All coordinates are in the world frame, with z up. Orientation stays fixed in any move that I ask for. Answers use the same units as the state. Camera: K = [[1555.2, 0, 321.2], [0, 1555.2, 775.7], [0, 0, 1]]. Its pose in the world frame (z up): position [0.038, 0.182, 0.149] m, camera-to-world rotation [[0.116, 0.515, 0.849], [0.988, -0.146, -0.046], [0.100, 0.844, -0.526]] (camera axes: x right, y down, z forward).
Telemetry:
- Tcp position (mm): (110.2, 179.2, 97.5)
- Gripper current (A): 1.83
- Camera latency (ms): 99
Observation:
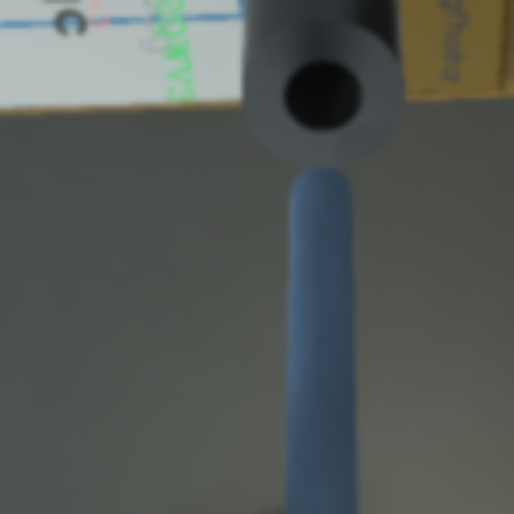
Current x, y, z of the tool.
(110.2, 179.2, 97.5)

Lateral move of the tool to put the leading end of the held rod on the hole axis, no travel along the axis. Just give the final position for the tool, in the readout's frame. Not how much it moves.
(105.8, 179.9, 97.5)
